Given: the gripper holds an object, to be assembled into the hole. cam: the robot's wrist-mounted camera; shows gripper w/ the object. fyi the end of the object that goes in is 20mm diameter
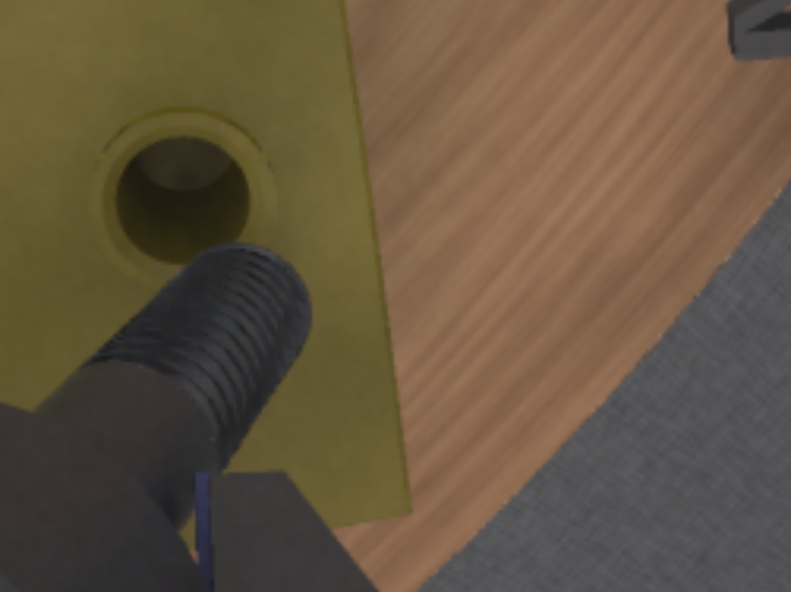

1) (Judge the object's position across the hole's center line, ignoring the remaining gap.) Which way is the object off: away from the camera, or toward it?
away

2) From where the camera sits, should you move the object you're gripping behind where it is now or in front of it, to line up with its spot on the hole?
In front

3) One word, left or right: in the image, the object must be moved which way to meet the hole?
left

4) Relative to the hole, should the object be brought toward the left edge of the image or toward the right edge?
It should be brought toward the left edge.

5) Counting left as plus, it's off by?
-8.0 mm

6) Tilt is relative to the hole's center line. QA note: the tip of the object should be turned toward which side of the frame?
Left

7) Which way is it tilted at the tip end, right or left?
right
